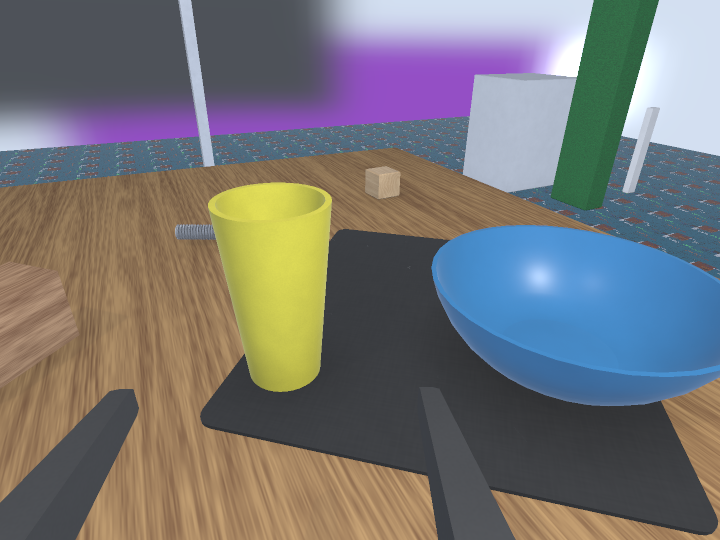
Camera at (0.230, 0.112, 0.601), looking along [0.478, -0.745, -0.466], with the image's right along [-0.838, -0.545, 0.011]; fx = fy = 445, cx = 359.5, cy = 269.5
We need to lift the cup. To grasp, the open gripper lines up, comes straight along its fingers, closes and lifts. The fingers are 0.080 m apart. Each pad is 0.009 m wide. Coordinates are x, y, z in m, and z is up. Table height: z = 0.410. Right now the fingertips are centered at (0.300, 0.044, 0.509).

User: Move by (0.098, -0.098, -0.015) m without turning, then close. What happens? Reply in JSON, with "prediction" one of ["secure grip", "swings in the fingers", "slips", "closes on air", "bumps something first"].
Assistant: {"prediction": "secure grip"}

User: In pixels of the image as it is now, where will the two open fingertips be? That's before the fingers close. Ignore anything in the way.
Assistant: (198, 245) and (339, 245)

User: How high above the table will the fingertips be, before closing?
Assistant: 0.084 m
